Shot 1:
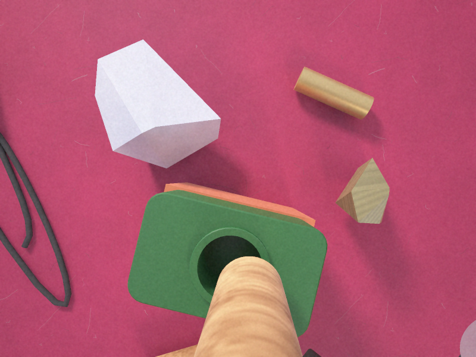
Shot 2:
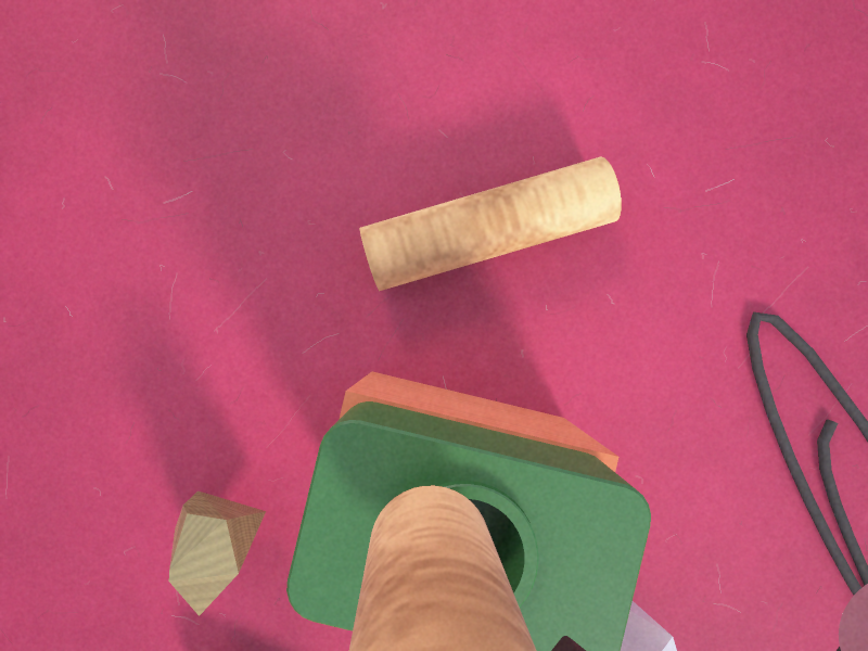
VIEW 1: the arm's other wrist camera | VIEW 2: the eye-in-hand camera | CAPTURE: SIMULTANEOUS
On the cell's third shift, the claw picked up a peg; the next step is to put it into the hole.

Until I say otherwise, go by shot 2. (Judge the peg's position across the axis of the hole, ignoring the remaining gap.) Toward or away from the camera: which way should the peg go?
Away from the camera

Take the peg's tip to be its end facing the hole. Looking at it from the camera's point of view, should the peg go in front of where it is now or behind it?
behind

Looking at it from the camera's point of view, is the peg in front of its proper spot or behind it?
front

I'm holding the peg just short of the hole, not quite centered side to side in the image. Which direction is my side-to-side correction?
Rightward.

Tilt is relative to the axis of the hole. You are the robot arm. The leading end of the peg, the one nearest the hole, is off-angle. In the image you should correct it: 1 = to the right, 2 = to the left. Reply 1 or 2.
1

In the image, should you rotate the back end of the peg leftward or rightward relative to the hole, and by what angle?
Leftward, 2.5°

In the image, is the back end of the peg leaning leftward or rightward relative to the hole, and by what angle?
Rightward, 2.5°
